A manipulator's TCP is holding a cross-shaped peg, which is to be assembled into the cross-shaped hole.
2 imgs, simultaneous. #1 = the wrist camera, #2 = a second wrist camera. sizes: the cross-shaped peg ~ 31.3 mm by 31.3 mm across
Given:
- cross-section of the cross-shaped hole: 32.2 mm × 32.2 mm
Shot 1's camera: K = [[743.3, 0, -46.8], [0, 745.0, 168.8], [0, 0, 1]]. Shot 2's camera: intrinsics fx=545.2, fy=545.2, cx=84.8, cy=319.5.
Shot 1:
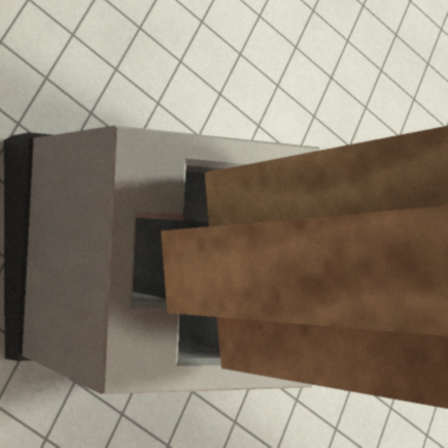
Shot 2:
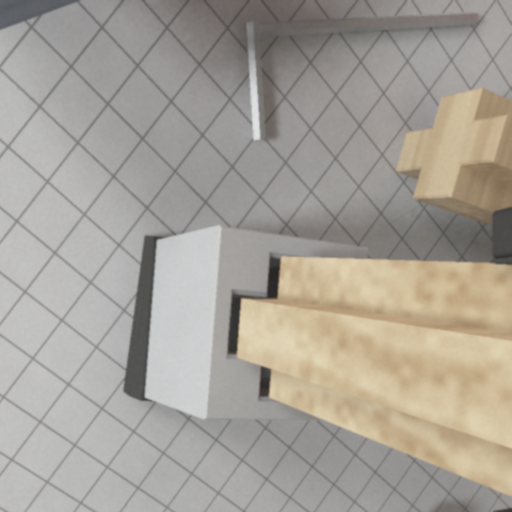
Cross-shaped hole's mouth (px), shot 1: [219, 262]
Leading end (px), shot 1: [241, 267]
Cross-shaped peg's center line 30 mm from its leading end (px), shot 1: [405, 265]
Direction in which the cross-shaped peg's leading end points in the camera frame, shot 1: [-0.33, 0.13, 0.93]
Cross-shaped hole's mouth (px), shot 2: [291, 328]
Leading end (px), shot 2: [296, 327]
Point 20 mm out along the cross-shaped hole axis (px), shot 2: [361, 333]
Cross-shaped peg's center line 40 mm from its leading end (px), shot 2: [473, 364]
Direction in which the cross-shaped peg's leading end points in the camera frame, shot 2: [-0.33, -0.13, 0.94]
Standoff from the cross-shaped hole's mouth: 3.6 mm
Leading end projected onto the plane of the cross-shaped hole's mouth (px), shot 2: [286, 326]
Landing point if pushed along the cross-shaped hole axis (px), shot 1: [227, 265]
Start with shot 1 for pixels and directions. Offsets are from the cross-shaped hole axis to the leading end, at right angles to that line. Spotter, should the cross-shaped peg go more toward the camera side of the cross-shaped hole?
Yes
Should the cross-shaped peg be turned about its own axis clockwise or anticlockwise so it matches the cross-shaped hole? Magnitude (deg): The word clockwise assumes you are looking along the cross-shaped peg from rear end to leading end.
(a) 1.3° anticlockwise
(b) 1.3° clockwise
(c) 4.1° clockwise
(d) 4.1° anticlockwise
c
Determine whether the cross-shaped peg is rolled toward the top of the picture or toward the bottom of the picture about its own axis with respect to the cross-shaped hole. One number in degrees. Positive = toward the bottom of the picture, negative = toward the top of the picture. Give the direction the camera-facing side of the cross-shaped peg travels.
4.1
